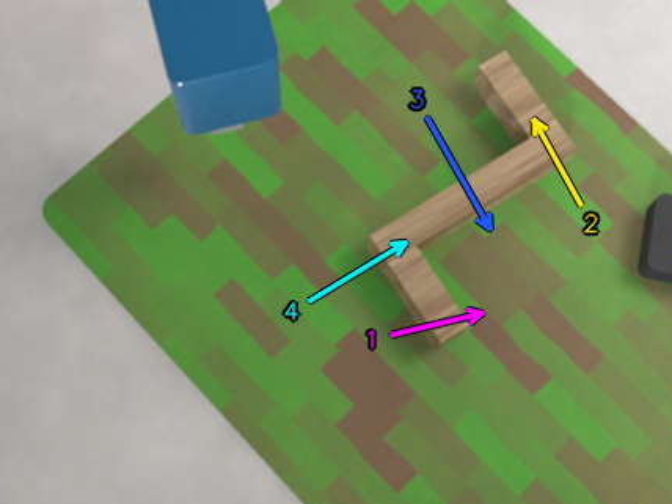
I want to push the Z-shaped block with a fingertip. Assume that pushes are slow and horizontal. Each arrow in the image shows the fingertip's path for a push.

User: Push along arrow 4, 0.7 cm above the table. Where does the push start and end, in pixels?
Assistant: From [309, 300] to [405, 242]

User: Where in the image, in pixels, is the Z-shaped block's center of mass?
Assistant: [470, 198]

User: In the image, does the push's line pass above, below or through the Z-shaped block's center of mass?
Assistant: Through it

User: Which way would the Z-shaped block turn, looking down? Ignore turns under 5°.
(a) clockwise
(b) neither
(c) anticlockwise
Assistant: b
